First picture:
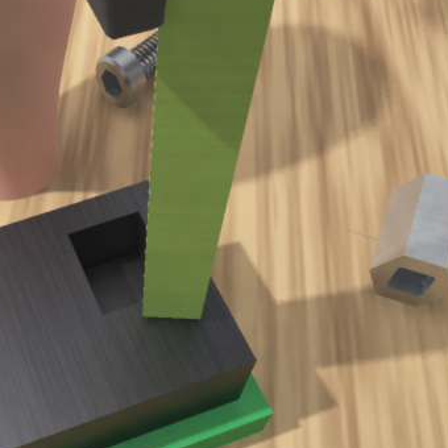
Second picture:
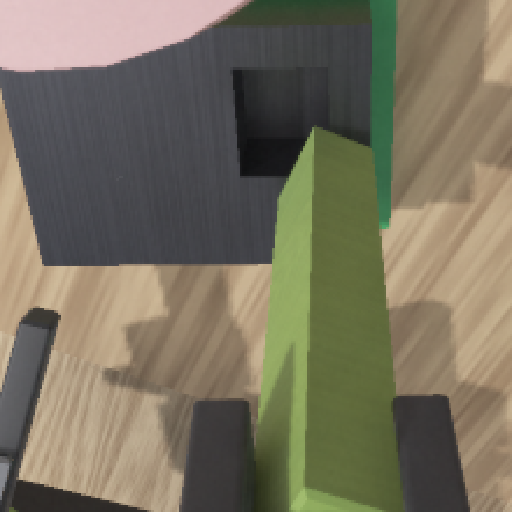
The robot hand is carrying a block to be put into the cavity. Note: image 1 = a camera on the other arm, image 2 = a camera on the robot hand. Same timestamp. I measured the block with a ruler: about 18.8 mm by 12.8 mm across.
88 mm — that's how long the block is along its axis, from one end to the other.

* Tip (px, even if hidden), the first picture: [171, 284]
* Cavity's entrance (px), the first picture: [121, 260]
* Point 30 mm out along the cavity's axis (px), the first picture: [120, 170]
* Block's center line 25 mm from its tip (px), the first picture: [181, 213]
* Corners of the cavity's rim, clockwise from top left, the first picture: [67, 234], [138, 211], [178, 289], [102, 315]
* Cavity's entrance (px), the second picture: [282, 124]
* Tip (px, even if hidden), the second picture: [324, 172]
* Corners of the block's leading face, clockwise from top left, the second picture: [316, 128], [367, 148], [332, 212], [283, 194]
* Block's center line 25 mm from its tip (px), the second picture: [324, 241]
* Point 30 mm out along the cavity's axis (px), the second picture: [274, 205]
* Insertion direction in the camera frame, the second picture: [0.02, -0.52, 0.85]
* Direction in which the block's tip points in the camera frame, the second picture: [0.02, -0.52, 0.85]
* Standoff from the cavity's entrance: 0.6 mm
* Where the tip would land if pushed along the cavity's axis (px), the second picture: [324, 170]
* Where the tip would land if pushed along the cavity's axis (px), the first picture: [171, 285]
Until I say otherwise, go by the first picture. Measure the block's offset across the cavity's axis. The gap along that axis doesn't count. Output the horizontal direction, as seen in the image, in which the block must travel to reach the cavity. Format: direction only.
left
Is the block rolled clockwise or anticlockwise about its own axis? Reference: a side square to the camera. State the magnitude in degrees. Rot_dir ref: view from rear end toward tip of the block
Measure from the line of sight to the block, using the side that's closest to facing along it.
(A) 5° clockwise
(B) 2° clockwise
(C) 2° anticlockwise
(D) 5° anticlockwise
D
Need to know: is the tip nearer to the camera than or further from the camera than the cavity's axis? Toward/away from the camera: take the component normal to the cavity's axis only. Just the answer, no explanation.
Nearer
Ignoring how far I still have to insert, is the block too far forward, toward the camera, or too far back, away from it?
It's too far forward.
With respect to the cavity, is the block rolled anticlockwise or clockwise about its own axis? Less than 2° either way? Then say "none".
Clockwise
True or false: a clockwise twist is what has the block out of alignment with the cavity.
True
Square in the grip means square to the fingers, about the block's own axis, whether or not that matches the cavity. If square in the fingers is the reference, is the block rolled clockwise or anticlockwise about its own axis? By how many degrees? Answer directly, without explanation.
25° clockwise
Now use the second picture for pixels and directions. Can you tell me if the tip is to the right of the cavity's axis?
Yes
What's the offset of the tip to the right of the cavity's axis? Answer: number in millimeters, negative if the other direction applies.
9.1
